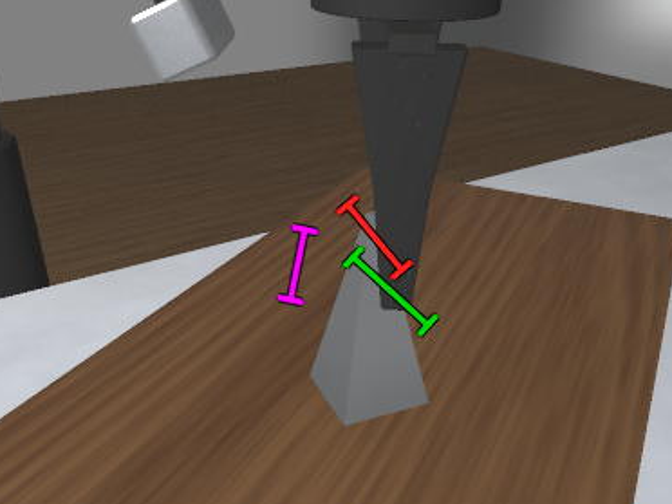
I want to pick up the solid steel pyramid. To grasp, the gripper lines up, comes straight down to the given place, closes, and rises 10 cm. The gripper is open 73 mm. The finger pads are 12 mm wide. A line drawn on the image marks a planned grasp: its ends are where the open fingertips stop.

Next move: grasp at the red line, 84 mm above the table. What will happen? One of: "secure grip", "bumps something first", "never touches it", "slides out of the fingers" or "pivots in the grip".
secure grip
